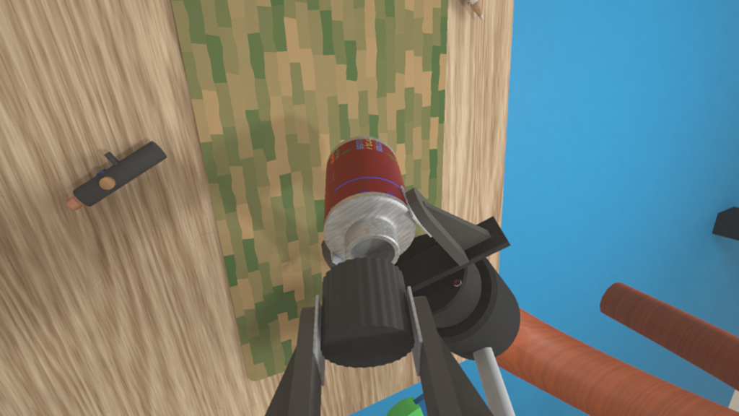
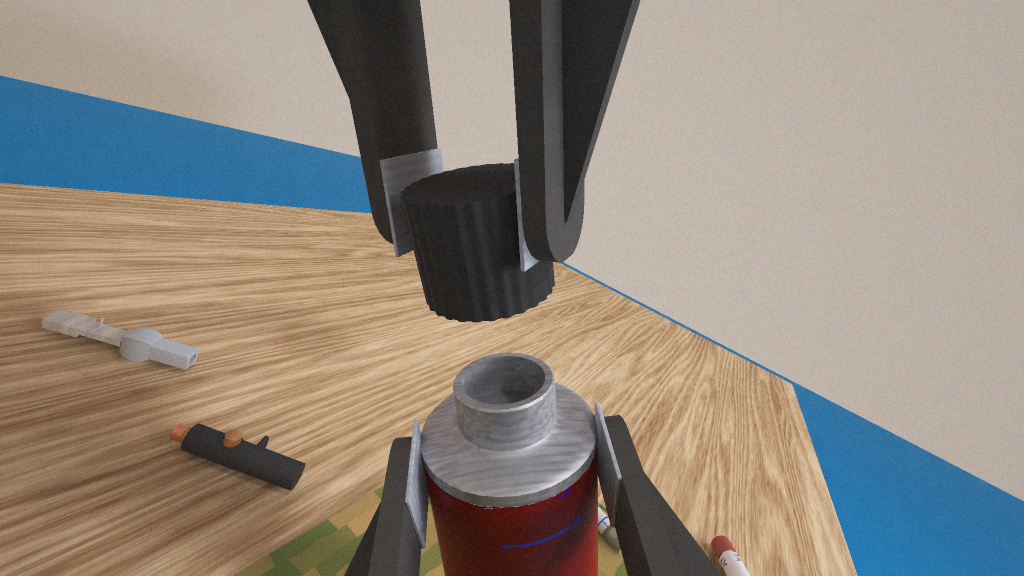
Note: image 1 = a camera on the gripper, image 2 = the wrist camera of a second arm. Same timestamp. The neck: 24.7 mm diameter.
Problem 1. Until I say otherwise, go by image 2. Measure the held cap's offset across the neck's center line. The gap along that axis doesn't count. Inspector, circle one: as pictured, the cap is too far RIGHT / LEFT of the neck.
Left

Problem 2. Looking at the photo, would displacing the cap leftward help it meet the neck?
No

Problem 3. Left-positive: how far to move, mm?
-1 mm

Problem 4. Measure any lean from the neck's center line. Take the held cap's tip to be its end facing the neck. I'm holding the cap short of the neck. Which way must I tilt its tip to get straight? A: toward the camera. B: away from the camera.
A

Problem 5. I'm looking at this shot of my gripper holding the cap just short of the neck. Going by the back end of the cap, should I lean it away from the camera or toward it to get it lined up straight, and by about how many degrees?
Away from the camera, 4°

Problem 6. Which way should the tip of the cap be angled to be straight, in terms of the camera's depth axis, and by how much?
Toward the camera, 4°

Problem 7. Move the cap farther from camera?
No

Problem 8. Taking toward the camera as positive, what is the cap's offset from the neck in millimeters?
-8 mm

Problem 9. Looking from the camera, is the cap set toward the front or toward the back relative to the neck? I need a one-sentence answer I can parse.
It is set toward the back.

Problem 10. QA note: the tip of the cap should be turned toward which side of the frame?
Left

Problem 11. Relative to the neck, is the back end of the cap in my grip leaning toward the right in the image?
No

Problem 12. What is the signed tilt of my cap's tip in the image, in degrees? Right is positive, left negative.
3°
